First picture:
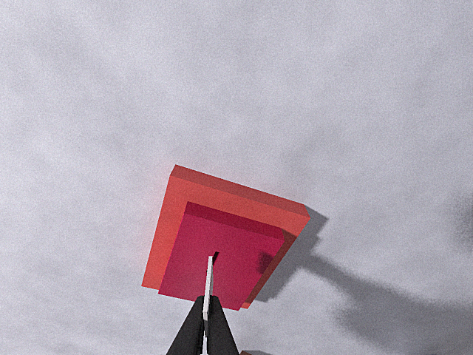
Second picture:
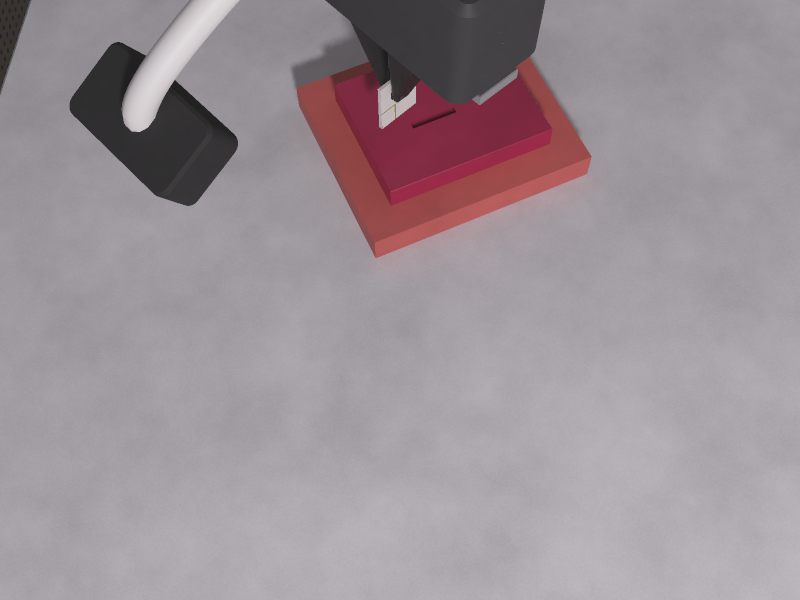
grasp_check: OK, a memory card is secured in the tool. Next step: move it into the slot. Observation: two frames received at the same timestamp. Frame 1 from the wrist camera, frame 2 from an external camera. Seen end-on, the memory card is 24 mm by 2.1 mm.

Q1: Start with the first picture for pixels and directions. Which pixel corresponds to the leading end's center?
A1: [211, 269]

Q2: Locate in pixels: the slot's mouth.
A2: [212, 262]

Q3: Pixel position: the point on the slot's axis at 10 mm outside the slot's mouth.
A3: [212, 274]

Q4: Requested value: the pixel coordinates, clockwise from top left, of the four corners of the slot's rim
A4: [215, 251], [220, 252], [210, 273], [205, 272]

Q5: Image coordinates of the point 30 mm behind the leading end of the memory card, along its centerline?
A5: [206, 321]

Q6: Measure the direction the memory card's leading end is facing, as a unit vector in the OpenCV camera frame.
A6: [0.00, -0.48, 0.88]

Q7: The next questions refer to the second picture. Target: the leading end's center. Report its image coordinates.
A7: [397, 115]

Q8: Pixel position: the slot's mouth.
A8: [433, 117]

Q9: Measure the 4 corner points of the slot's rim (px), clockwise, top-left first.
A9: [410, 123], [453, 106], [456, 112], [413, 128]

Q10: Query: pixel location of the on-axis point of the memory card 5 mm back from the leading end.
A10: [397, 109]

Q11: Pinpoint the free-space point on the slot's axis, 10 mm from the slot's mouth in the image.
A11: [433, 106]

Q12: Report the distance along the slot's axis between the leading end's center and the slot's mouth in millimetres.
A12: 25 mm

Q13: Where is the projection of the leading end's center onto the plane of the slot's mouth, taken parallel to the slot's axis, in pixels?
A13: [398, 142]

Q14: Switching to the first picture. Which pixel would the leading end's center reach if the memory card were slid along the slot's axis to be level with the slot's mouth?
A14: [213, 239]

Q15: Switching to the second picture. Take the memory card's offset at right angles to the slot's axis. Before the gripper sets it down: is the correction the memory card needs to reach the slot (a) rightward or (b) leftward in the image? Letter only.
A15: a

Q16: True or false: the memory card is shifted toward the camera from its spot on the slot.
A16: True

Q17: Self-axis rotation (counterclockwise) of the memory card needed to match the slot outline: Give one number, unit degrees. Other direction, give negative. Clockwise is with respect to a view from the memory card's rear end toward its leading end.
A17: -19
